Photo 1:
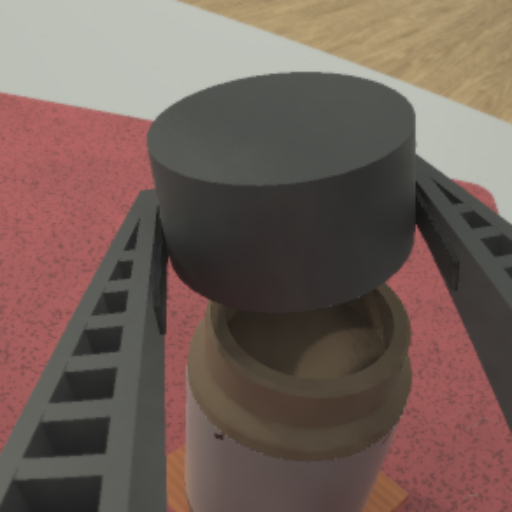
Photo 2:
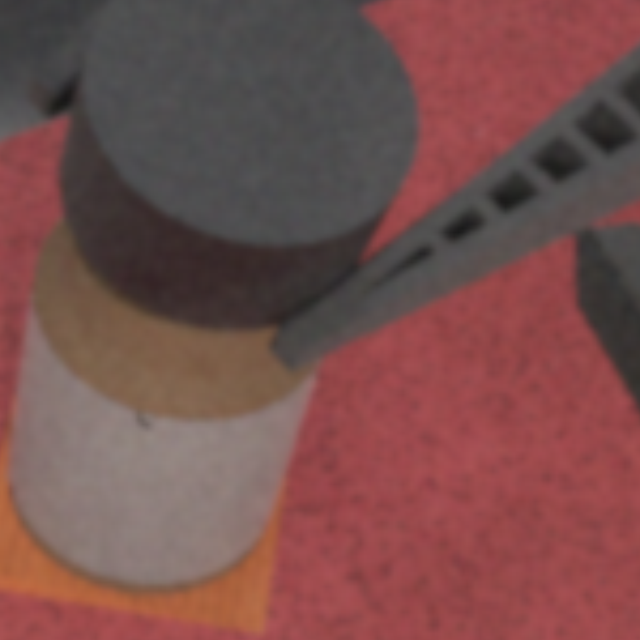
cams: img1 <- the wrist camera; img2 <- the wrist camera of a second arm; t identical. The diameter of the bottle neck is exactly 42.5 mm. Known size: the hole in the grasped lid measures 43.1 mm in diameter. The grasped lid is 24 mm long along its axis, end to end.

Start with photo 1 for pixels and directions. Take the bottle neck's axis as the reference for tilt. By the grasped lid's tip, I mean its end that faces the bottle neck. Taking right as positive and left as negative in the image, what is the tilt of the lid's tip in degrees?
11.3°
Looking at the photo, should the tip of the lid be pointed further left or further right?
It should be pointed further left.
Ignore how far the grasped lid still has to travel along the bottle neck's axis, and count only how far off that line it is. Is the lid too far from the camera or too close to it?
Too far from the camera, by 3.6 mm.
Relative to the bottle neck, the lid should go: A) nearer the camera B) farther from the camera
A
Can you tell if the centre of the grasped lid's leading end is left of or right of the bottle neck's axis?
Left
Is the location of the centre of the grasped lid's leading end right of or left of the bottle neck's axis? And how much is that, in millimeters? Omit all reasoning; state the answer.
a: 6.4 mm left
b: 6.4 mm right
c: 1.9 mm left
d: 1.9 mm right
a
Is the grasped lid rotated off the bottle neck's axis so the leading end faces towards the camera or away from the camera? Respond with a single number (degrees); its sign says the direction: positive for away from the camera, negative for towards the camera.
-3.3
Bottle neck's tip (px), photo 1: (310, 314)
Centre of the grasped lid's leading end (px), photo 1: (291, 234)
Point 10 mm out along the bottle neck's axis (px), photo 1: (317, 277)
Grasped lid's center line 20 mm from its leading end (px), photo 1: (282, 141)
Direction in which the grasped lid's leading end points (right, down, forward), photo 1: [0.10, 0.88, 0.46]
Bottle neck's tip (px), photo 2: (198, 230)
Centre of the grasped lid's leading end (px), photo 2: (216, 190)
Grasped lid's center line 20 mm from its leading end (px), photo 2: (246, 115)
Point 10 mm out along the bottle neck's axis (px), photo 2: (208, 186)
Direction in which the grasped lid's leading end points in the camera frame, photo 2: [-0.19, 0.50, 0.84]
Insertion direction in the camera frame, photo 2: [-0.14, 0.67, 0.73]
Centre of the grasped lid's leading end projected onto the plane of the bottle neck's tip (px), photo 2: (199, 265)
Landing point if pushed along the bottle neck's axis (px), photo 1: (281, 297)
